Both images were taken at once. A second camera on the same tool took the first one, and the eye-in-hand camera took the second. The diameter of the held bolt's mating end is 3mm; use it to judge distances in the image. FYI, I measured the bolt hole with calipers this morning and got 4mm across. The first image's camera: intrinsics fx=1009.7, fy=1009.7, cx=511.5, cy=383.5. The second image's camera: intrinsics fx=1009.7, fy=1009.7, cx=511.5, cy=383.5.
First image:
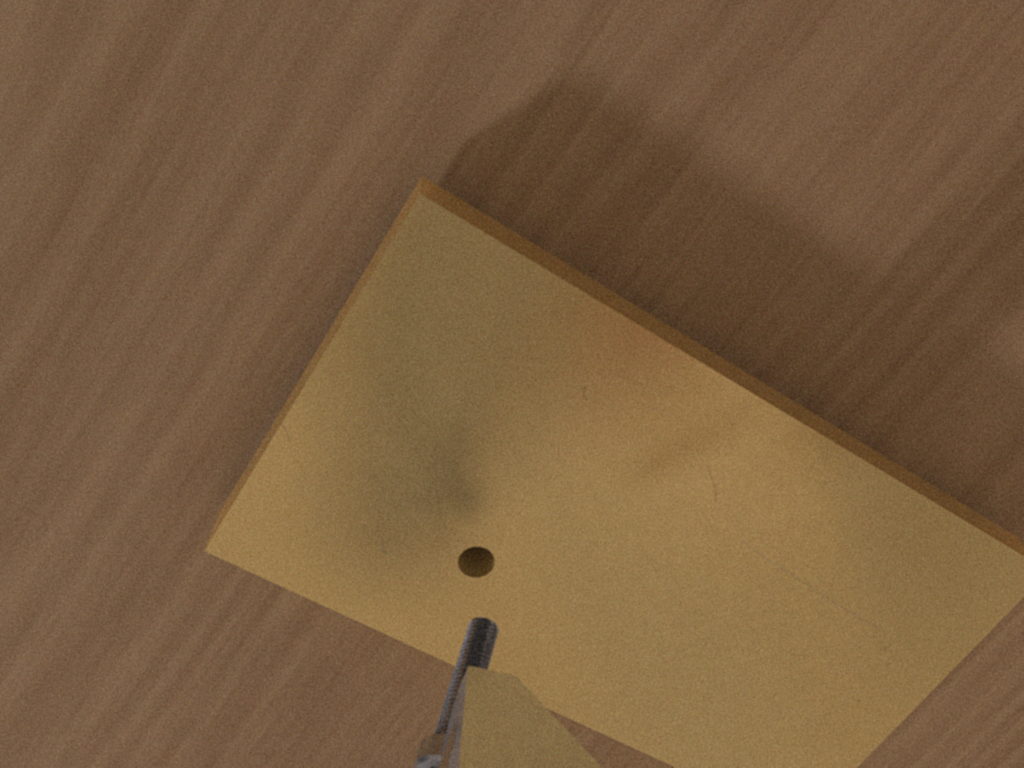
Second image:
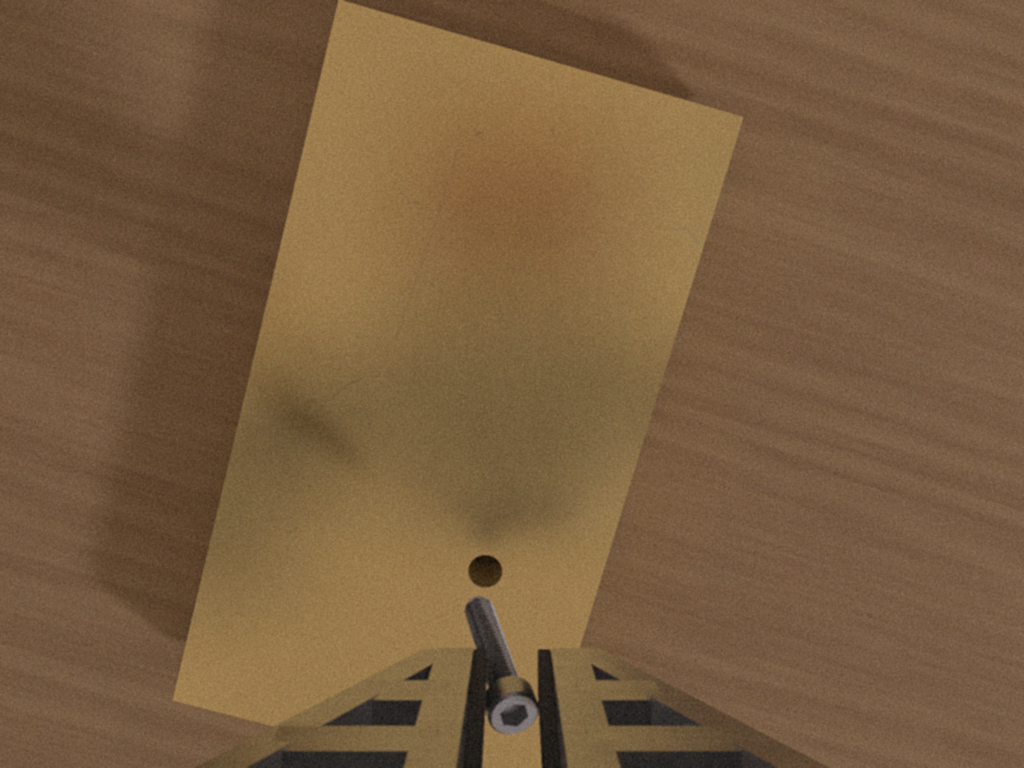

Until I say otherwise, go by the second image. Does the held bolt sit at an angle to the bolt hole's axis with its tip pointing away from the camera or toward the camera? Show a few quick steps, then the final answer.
Tip at (478, 607)
10 mm back along its center line: (498, 667)
If it were straight, that would be at (474, 649)
The difference has a component of 18.4 px away from the camera
At about 10.05 px/mm, that's 18.4 / 10.05 = 1.8 mm
Its tail end leans asin(1.8 / 10) = 10° that way, so its tip points toward the camera
So: toward
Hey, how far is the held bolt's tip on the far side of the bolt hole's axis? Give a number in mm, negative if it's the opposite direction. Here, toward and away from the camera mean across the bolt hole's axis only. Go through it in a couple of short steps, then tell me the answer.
The second image: tip at (478, 607), bolt hole at (485, 571)
The first image: tip at (483, 626), bolt hole at (476, 562)
Let g be the gap along the axis, d the offset away from the second image's camera, and s the offset to the right in the second image
s ≈ -0.4 mm
In the second image it looks 3.7 mm out along the axis: 0.35 g + 0.94 d + 0.01 s = 3.7
In the first image it looks 6.1 mm out along the axis: 0.56 g - 0.33 d + 0.76 s = 6.1
Solving: g = 11.3 mm, d = -0.3 mm
So: -0.3
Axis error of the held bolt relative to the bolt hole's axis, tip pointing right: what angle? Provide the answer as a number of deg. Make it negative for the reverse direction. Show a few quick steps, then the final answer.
Tip at (478, 607)
10 mm back along its center line: (498, 667)
If it were straight, that would be at (474, 649)
The difference has a component of 25.1 px right
At about 10.72 px/mm, that's 25.1 / 10.72 = 2.3 mm
Its tail end leans asin(2.3 / 10) = 13° that way, so its tip points left
So: -13
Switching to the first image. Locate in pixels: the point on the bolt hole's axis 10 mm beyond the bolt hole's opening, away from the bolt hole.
(479, 621)
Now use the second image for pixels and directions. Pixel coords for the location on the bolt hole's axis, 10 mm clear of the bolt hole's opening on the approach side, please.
(482, 605)
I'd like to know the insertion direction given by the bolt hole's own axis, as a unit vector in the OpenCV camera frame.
[0.00, -0.17, 0.98]
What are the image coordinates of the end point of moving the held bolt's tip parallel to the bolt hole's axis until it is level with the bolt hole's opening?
(481, 568)
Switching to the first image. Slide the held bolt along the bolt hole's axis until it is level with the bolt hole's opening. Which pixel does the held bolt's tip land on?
(479, 559)
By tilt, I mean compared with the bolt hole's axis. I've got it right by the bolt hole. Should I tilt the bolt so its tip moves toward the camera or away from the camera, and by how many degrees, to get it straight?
Tip away from the camera, 8°
